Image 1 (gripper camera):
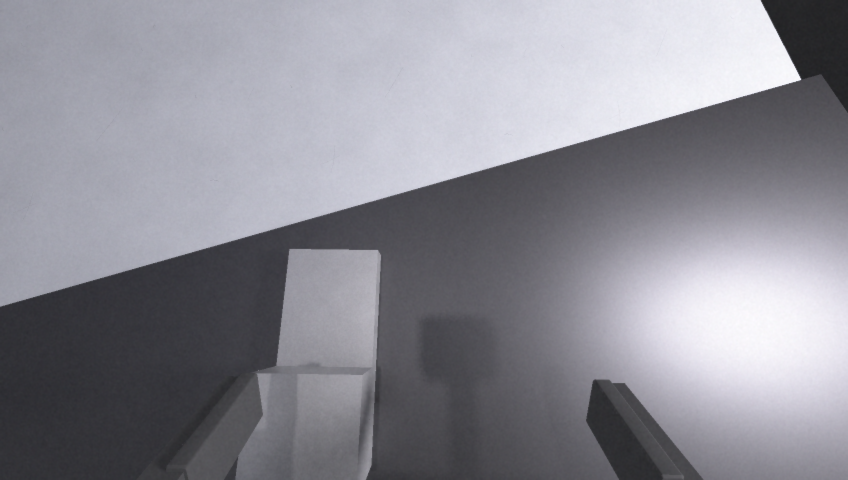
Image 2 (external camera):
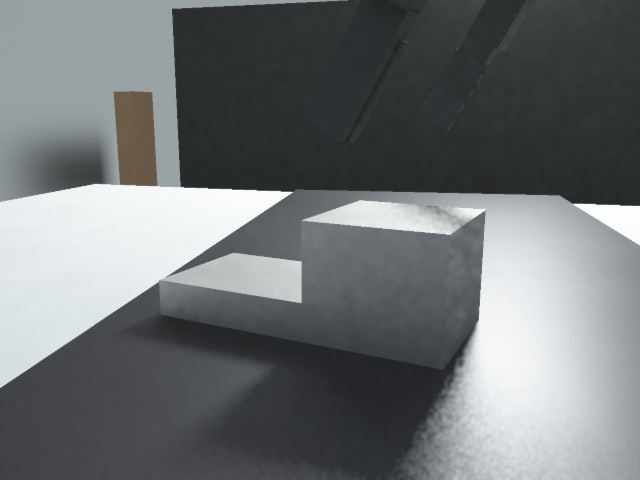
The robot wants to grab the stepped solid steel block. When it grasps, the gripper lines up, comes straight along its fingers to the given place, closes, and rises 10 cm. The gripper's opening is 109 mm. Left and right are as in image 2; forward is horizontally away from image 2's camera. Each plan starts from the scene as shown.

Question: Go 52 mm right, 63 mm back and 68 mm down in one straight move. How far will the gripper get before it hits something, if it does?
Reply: About 37 mm

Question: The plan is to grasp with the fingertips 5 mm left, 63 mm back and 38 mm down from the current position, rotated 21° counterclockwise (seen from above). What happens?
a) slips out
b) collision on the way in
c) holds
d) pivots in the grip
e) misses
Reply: d

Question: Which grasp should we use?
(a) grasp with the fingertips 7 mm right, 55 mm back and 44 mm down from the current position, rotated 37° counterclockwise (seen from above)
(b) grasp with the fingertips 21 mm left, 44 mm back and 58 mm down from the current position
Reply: (b)

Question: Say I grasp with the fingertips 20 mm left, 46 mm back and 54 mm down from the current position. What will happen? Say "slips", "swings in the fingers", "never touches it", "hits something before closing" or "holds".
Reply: holds

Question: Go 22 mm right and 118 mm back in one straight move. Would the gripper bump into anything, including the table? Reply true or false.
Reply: false

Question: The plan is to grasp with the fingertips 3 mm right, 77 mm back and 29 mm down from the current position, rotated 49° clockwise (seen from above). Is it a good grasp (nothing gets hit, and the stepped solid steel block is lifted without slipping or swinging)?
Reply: No
